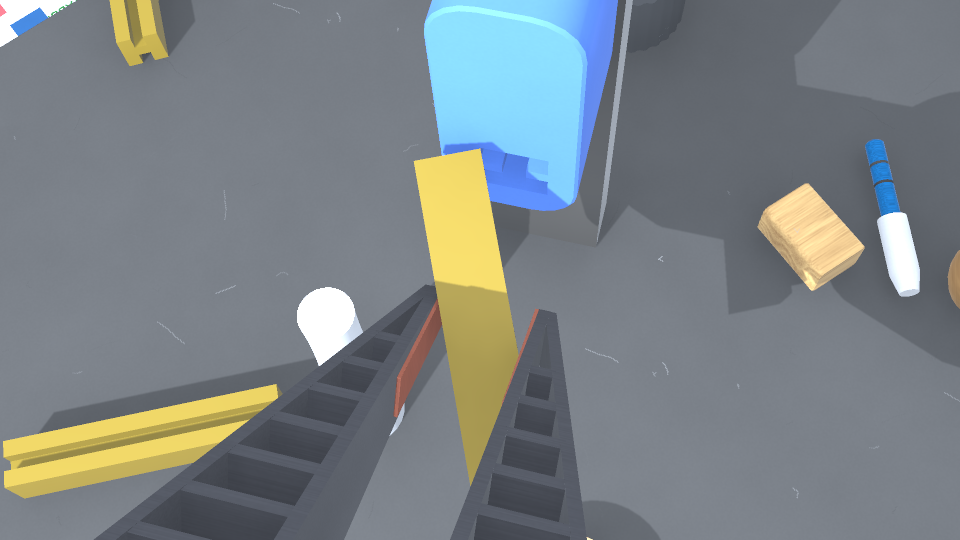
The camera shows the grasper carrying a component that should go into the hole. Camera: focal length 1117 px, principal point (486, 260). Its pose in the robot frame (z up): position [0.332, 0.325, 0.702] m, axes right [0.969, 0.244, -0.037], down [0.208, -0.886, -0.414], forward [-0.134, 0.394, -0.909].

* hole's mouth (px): (513, 171)
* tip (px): (449, 163)
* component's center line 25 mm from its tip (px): (469, 270)
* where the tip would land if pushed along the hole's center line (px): (455, 144)
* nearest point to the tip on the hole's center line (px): (508, 190)
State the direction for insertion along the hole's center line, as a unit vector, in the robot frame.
[0.00, 1.00, 0.00]
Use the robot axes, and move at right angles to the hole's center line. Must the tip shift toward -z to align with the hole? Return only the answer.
yes
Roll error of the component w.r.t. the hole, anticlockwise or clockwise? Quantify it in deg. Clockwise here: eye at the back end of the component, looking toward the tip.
0 deg
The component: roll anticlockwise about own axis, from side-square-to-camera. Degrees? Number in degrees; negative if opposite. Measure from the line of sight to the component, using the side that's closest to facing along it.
2
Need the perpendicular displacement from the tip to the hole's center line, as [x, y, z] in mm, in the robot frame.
[13.6, 0.0, -7.2]
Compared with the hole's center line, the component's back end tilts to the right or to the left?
right
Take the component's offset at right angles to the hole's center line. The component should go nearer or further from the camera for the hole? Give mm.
Further, 5 mm.
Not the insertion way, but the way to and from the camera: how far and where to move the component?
5 mm farther from the camera
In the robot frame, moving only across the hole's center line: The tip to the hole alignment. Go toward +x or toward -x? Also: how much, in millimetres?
14 mm +x
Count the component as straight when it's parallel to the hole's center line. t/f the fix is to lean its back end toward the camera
true
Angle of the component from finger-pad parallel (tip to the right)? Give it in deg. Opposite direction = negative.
-23
